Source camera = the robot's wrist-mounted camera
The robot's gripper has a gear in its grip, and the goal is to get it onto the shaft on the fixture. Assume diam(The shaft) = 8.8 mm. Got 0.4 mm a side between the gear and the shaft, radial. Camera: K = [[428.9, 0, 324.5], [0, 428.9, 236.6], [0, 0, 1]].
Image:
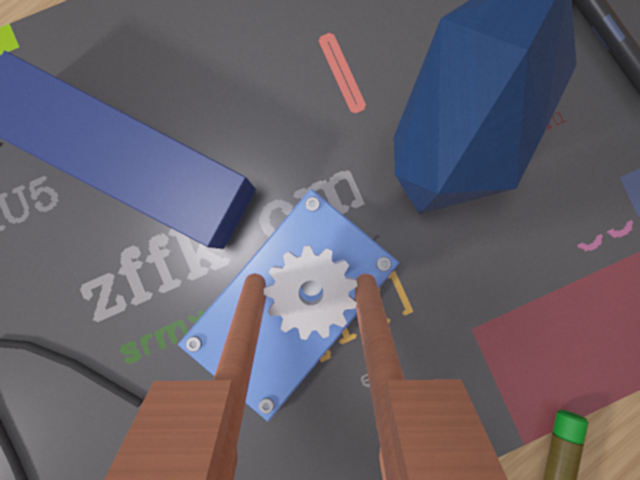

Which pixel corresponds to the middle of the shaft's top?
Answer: (311, 284)
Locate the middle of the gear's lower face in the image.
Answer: (311, 289)
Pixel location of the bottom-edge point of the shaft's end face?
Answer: (311, 295)
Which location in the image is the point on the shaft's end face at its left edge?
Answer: (300, 284)
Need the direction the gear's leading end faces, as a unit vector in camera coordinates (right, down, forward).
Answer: [-0.03, -0.02, 1.00]
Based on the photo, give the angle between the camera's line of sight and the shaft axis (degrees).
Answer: 3°
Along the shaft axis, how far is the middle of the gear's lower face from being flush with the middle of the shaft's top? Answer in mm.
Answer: Can't tell exactly from nearly end-on: probably 0 to 6 mm. A side view would settle it.
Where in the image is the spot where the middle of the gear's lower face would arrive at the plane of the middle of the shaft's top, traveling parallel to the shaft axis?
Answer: (311, 289)
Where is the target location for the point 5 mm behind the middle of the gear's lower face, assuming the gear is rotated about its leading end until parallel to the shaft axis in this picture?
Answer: (310, 290)
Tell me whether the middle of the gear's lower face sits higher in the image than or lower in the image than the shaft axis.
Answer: lower
